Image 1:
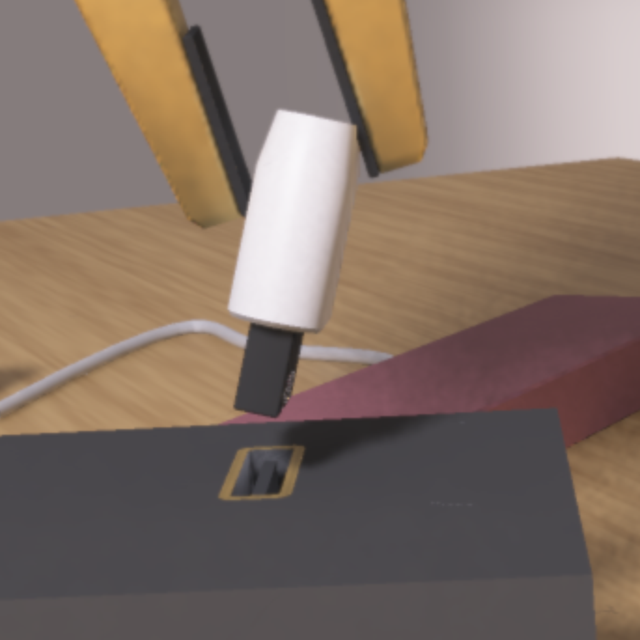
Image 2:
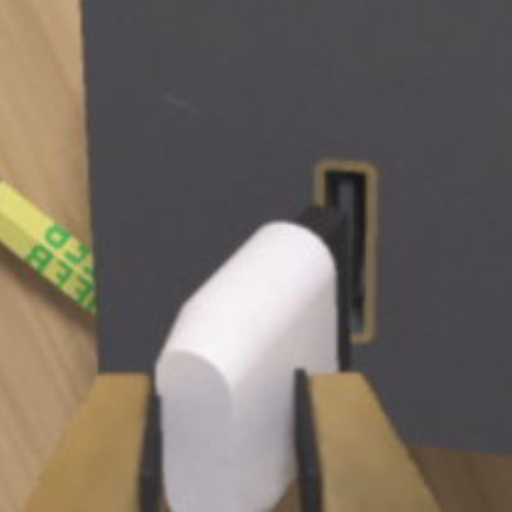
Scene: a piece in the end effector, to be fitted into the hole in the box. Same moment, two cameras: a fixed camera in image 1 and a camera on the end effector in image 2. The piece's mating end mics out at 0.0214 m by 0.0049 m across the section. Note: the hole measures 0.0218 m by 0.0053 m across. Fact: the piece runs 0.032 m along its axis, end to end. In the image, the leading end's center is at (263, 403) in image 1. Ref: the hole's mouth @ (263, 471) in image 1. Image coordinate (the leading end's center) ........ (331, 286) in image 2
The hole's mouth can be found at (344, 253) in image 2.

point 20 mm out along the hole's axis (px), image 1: (250, 289)
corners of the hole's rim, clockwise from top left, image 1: (248, 450), (294, 448), (279, 495), (229, 497)
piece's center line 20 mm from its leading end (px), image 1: (299, 223)
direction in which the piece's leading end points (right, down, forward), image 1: [-0.20, 0.98, -0.02]
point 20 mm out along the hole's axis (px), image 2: (315, 331)
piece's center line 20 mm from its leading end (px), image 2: (252, 380)
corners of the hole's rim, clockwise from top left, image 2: (324, 168), (367, 171), (364, 334), (322, 330)
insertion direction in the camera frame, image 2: [0.23, -0.29, 0.93]
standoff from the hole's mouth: 7.3 mm
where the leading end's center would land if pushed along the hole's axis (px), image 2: (341, 259)
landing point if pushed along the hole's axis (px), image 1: (267, 469)

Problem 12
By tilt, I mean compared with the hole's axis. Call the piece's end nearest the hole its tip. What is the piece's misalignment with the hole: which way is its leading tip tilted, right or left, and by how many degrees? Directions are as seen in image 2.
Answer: Right, 12 degrees

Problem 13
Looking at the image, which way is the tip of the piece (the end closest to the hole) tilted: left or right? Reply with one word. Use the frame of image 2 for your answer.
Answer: right

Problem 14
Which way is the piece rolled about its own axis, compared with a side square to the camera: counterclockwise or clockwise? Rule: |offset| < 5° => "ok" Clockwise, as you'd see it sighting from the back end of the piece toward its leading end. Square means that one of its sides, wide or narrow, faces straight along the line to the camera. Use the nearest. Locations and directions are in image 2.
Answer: counterclockwise

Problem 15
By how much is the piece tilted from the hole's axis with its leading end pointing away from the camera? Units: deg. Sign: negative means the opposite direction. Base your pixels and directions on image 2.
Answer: -10

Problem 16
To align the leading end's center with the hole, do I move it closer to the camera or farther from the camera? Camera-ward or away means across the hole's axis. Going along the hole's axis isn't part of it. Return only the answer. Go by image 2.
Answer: closer

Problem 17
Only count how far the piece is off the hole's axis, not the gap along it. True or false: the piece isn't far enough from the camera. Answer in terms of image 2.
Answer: False
